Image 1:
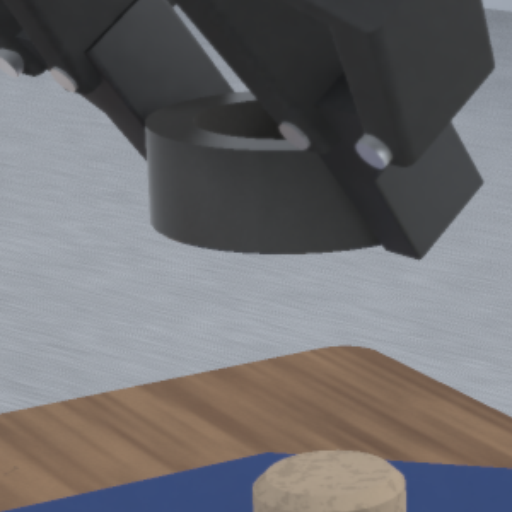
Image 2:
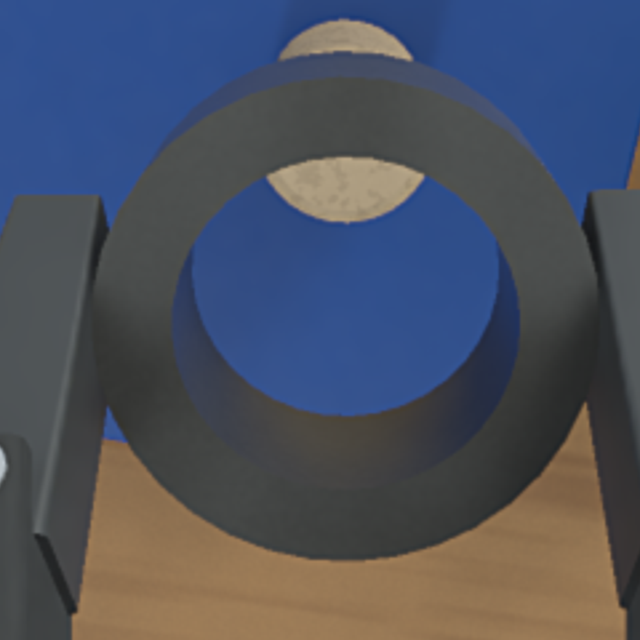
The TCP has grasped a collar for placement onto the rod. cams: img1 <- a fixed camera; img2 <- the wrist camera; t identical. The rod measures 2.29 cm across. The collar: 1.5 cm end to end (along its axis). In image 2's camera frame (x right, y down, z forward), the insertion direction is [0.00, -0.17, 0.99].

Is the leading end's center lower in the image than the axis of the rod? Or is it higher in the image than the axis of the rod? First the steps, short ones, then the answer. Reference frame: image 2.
Leading end at (345, 271), rod at (345, 138)
Gap along the axis ≈ 40.8 mm
Pushed straight on, it lands at (344, 168)
Its miss has a component of 29.9 px toward the bottom of the picture
Scale that way ≈ 7.73 px/mm
Offset = 29.9 / 7.73 = 3.9 mm
Answer: Lower
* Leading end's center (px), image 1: (299, 215)
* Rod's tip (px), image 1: (329, 472)
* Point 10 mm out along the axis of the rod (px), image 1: (327, 409)
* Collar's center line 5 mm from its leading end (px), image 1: (298, 182)
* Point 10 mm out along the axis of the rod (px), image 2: (345, 156)
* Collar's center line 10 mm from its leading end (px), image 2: (345, 308)
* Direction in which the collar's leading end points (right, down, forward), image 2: [0.00, -0.17, 0.99]
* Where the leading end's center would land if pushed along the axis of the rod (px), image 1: (308, 478)
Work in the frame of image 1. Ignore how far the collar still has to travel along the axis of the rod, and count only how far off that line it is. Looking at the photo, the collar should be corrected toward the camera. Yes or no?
No
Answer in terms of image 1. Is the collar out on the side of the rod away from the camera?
No
